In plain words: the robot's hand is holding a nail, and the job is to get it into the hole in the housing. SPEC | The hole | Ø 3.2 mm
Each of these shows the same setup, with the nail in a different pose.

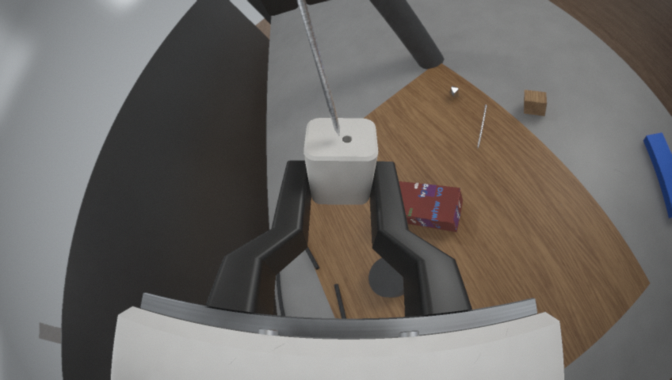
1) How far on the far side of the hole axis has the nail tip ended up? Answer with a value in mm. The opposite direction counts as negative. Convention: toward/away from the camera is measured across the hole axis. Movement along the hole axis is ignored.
0

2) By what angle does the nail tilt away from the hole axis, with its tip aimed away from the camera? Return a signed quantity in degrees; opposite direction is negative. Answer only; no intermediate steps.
-13
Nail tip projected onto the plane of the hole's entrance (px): (339, 139)
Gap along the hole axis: 2 mm

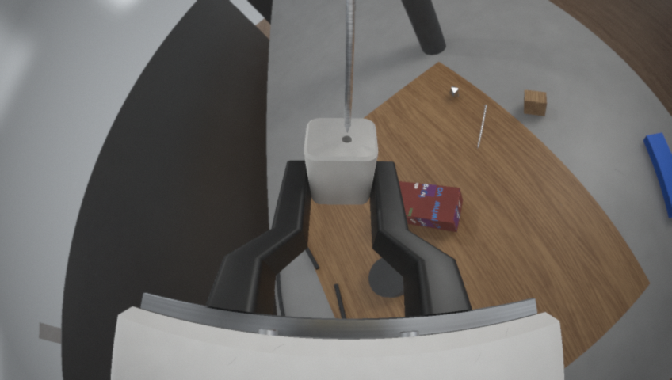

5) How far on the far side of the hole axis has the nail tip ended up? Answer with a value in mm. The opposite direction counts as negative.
0

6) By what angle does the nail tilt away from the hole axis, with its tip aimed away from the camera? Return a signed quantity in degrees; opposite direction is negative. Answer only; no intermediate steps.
0
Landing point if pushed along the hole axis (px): (347, 138)
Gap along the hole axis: 3 mm

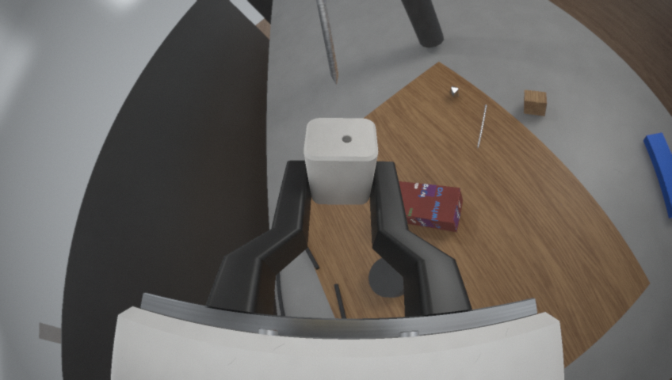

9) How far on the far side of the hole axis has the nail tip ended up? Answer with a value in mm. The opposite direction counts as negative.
0

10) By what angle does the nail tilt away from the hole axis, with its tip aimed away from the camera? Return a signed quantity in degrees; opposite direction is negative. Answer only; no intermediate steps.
1
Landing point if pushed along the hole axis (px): (336, 139)
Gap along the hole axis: 22 mm

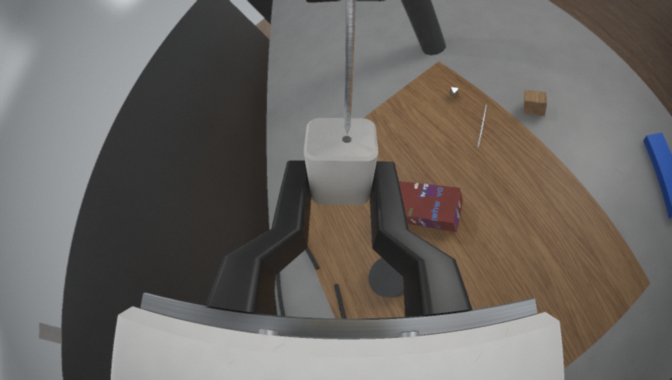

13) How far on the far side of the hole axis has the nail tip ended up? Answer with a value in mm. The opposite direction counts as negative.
0

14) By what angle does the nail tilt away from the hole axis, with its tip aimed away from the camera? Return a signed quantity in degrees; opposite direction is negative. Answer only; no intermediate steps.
0
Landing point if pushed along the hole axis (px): (347, 138)
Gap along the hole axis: 2 mm

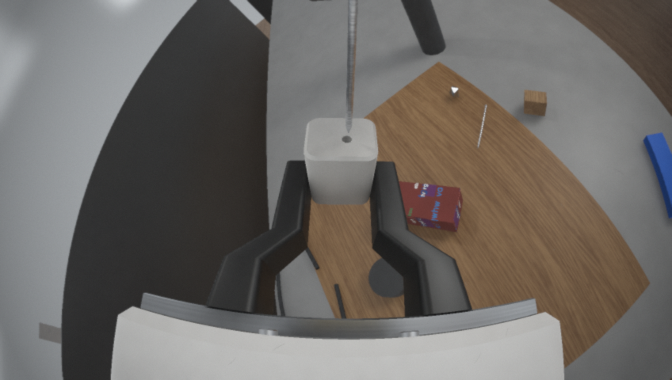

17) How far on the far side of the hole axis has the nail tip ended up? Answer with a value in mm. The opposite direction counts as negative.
0

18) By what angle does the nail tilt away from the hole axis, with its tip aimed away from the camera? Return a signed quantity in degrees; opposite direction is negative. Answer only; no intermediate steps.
0
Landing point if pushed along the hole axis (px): (348, 138)
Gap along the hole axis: 3 mm

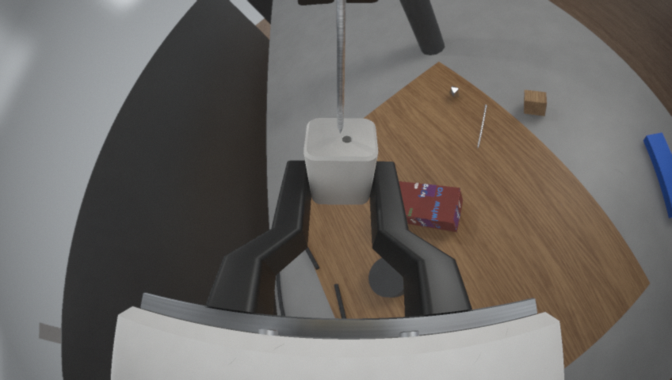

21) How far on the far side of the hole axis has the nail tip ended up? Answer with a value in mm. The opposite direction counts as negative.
1

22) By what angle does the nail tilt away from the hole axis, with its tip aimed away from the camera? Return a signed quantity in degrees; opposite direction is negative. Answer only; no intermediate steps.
0
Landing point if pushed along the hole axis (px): (340, 136)
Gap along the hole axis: 1 mm

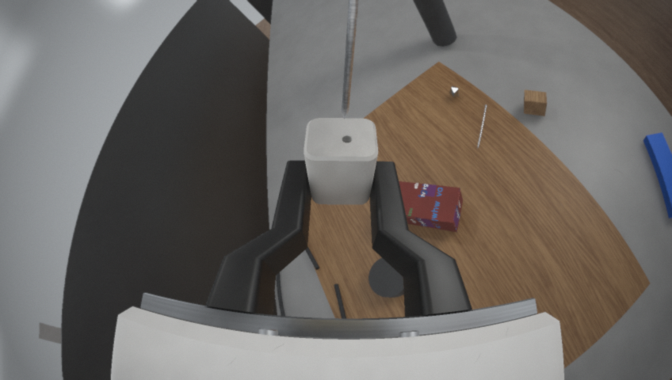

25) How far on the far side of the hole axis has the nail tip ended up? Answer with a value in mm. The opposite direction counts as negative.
-1

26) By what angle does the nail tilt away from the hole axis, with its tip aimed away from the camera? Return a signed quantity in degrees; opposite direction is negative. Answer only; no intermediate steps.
0
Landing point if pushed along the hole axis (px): (343, 141)
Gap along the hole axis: 10 mm

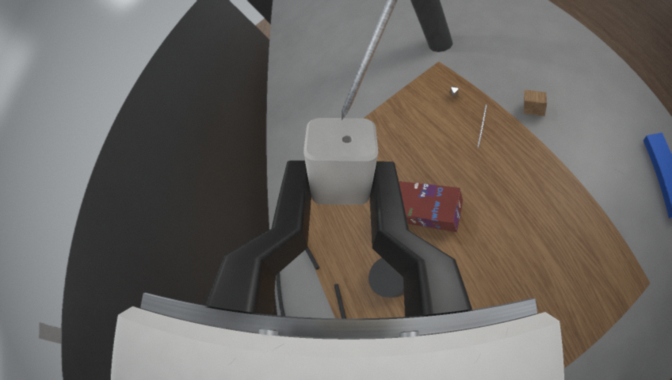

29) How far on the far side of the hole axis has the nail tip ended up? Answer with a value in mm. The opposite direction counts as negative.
-3

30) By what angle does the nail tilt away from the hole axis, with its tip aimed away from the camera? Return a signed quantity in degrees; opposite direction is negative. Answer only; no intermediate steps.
-7
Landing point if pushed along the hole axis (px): (341, 145)
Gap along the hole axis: 11 mm
